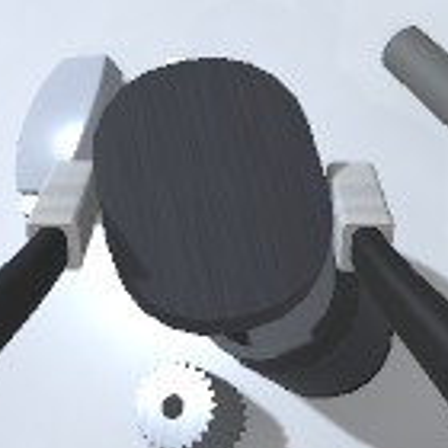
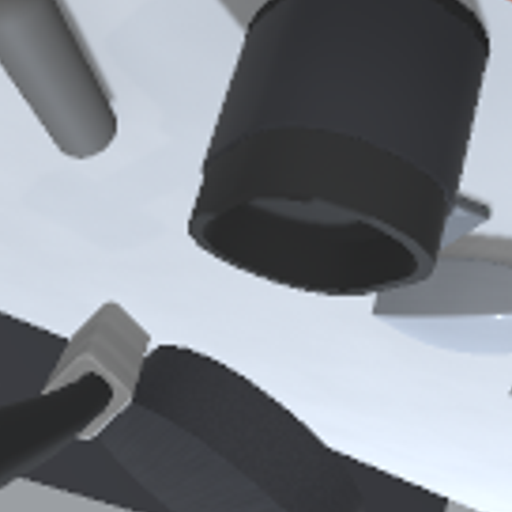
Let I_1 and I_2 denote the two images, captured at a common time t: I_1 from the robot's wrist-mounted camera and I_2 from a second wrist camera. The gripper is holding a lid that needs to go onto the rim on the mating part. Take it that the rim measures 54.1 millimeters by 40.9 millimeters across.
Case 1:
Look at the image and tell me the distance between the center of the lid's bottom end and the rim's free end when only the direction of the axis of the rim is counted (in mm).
39.2

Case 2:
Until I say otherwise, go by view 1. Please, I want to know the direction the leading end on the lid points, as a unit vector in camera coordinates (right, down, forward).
[0.00, 0.42, 0.91]

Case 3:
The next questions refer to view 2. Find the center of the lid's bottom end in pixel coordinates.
x=241, y=443

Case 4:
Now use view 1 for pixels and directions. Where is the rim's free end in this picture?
x=267, y=258

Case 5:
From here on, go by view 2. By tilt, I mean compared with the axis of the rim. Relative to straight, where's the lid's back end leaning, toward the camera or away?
It's leaning toward the camera.

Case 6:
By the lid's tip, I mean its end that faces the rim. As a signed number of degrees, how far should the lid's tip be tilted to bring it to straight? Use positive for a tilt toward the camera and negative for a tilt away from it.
+12°

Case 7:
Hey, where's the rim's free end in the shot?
x=305, y=249

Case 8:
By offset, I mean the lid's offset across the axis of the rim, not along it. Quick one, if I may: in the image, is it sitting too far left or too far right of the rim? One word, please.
left

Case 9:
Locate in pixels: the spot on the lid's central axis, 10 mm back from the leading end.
x=208, y=486

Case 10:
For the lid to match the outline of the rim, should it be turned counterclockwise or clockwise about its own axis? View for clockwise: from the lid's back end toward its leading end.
clockwise

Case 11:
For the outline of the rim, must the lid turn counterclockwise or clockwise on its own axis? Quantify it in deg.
13° clockwise

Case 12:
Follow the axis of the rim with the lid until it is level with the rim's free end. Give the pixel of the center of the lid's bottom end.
x=298, y=242

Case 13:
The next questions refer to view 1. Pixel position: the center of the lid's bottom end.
x=211, y=202

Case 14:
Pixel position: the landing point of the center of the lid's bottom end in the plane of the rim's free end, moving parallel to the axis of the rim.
x=277, y=263

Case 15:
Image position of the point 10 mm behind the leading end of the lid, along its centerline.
x=210, y=182

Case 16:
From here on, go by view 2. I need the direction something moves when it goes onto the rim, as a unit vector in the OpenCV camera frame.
[0.27, -0.96, 0.09]

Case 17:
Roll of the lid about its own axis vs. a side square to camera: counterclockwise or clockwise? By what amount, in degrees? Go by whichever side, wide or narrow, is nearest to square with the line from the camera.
7° clockwise

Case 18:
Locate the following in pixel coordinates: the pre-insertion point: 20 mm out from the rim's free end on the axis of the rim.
x=277, y=348

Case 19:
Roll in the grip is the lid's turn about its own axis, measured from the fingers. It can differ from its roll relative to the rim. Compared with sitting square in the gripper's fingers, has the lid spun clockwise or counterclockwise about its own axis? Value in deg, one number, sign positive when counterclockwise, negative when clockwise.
13

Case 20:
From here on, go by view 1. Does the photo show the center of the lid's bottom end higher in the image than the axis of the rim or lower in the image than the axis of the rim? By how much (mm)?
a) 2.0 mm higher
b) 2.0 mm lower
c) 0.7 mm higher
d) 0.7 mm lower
b

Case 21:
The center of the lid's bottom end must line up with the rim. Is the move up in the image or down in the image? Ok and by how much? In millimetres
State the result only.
2.0 mm up
